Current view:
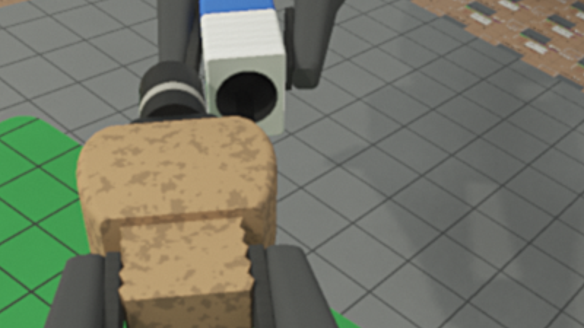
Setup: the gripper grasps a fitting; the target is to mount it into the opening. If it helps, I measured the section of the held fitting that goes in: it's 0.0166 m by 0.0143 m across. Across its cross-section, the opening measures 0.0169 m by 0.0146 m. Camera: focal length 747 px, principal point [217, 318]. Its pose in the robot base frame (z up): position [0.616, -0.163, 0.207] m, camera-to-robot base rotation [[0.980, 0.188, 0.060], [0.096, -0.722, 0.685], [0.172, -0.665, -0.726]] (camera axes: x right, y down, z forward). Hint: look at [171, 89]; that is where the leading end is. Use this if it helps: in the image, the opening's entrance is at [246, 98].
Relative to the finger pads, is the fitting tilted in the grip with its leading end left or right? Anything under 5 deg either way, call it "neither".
neither
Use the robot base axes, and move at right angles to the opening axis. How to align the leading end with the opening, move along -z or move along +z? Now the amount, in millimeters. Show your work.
Move right ≈ 16.8 mm, along [0.96, 0.15, 0.25]
Move to the far side ≈ 5.6 mm, along [0.24, 0.08, -0.97]
z: 16.8 × 0.25 + 5.6 × -0.97 = -1.2 mm
Answer: -z, 1.2 mm
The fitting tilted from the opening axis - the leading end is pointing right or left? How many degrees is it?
left, 2 deg
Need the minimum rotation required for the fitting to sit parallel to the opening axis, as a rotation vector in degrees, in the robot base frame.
[7, 1, 0]
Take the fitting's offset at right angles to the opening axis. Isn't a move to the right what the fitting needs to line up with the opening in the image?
Yes
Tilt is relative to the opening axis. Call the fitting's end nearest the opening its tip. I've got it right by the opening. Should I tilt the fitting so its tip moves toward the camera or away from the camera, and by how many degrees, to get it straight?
Tip toward the camera, 7°
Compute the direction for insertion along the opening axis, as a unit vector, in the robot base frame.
[-0.17, 0.98, 0.04]
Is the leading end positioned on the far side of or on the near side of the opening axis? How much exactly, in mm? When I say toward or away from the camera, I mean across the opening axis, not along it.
near side, 5.6 mm
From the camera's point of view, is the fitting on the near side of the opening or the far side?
The near side.
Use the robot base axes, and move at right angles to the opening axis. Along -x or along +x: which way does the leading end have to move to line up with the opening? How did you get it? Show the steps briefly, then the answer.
Move right ≈ 16.8 mm, along [0.96, 0.15, 0.25]
Move to the far side ≈ 5.6 mm, along [0.24, 0.08, -0.97]
x: 16.8 × 0.96 + 5.6 × 0.24 = 17.5 mm
Answer: +x
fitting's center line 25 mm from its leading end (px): [175, 148]
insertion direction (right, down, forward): [-0.07, -0.77, 0.63]
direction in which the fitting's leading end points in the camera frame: [-0.08, -0.68, 0.73]
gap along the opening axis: 1.9 mm
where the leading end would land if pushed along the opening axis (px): [170, 85]
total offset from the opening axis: 17.7 mm
